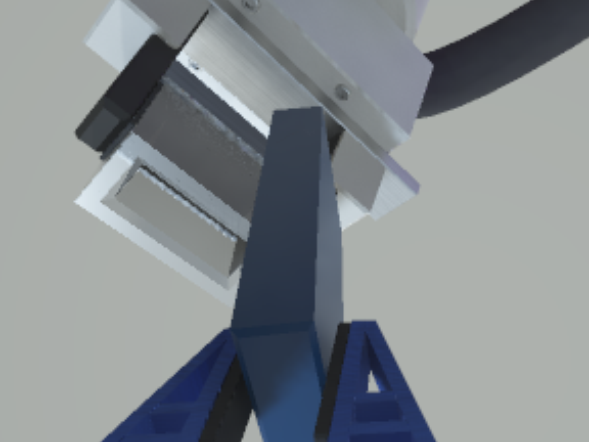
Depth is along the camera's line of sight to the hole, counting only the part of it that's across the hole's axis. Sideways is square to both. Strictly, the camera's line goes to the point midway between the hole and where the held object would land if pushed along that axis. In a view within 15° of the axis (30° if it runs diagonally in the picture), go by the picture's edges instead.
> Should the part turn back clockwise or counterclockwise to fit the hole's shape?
counterclockwise
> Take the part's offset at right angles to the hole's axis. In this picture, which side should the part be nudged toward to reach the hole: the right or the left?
It should be nudged toward the left.
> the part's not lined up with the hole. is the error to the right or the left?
to the right
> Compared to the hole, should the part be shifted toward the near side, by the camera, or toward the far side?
Toward the far side, 23.4 mm.
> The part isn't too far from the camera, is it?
No, it isn't.
